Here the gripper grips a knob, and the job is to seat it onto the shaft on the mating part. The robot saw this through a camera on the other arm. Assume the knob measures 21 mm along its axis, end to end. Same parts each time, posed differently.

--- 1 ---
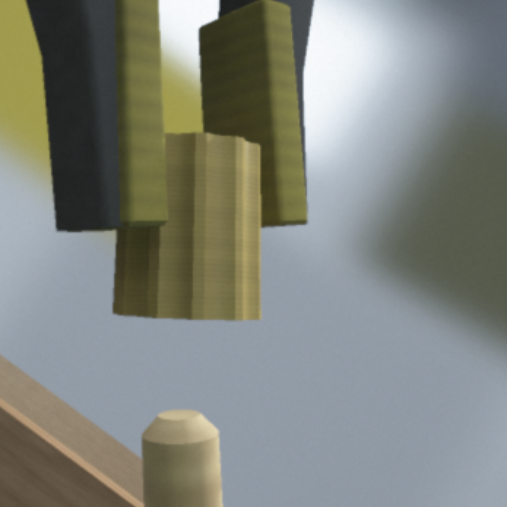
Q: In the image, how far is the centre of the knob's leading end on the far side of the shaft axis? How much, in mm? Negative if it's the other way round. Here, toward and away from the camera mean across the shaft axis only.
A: 0.9
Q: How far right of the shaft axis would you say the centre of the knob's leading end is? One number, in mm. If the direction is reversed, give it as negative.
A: 1.4
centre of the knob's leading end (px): (186, 316)
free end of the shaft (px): (179, 414)
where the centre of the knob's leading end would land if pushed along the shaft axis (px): (191, 412)
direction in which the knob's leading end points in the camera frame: [-0.03, 0.97, -0.26]

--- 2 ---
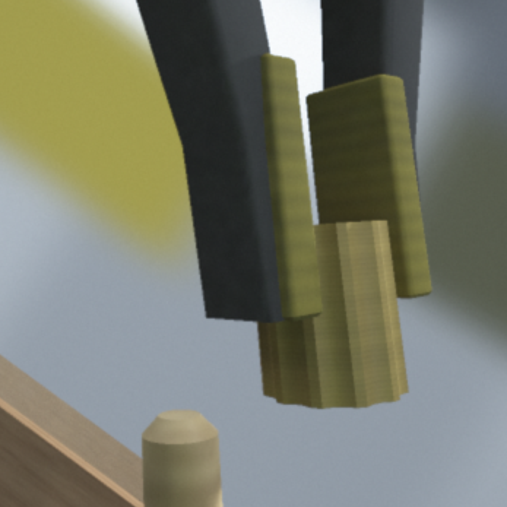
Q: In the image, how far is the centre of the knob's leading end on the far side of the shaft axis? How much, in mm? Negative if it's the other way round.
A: 9.4
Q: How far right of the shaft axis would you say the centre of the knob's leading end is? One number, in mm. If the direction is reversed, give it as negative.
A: 18.7
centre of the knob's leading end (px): (334, 390)
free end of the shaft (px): (179, 414)
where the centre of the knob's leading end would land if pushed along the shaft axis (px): (334, 394)
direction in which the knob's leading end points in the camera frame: [0.06, 0.98, -0.19]

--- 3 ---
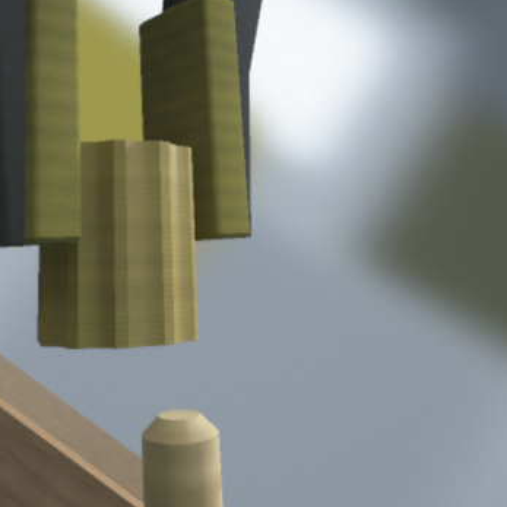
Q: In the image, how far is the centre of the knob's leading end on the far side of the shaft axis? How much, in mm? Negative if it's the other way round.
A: -5.4
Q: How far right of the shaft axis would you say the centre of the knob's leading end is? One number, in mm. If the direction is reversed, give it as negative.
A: -6.5
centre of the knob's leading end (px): (118, 339)
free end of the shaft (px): (179, 414)
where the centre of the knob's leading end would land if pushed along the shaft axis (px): (121, 429)
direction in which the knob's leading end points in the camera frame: [0.03, 0.97, -0.24]

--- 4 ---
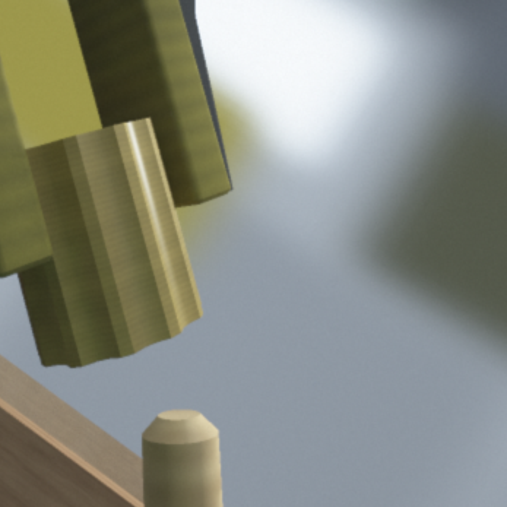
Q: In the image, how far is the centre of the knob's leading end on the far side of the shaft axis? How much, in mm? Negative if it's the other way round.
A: -9.4
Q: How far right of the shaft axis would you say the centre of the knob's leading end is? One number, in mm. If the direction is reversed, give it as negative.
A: -5.9
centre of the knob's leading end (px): (122, 331)
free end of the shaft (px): (179, 414)
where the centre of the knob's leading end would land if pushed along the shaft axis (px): (125, 440)
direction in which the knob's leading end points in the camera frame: [0.27, 0.96, -0.04]
